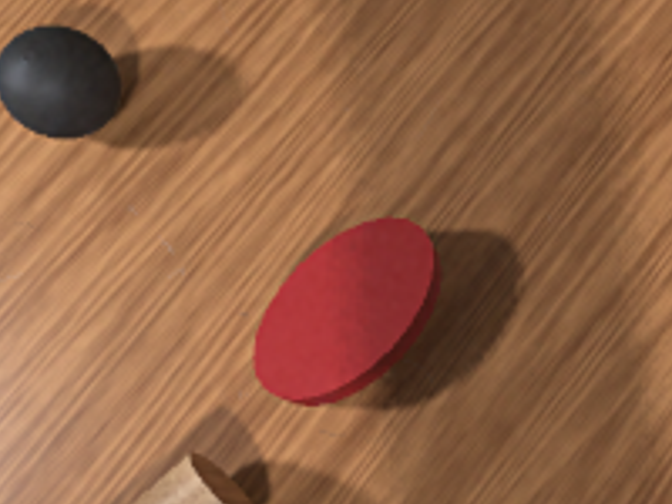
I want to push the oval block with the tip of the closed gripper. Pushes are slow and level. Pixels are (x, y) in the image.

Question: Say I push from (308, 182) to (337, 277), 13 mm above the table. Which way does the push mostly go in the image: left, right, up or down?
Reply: down

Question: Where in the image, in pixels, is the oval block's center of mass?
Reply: (351, 312)

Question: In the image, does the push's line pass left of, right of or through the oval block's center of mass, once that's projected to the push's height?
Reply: Through it

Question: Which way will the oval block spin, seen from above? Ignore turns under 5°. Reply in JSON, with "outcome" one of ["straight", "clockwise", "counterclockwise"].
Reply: {"outcome": "straight"}
